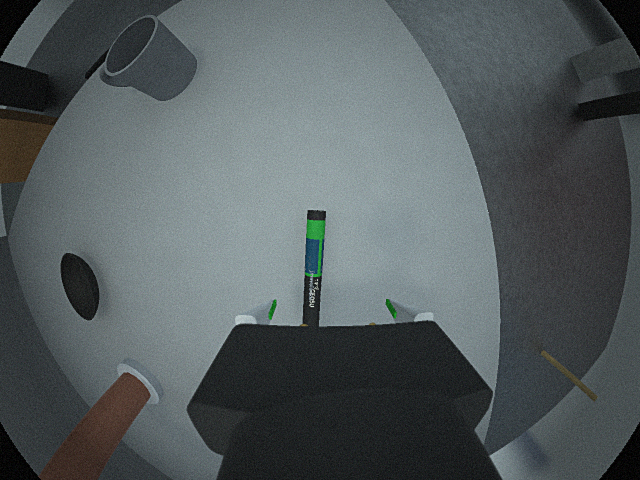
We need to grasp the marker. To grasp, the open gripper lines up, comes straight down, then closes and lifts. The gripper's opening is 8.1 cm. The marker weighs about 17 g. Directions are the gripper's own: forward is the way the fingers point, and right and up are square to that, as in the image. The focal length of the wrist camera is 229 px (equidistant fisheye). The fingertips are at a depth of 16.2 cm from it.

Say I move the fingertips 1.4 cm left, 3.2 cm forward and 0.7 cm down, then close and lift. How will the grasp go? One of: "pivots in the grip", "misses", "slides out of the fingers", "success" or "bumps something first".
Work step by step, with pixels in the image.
Open fingertips: (267, 292) and (359, 292)
Their height above the table: 2.0 cm
Way in: clear.
Between the pads: nothing. They close 0.4 cm short of it.
Answer: misses
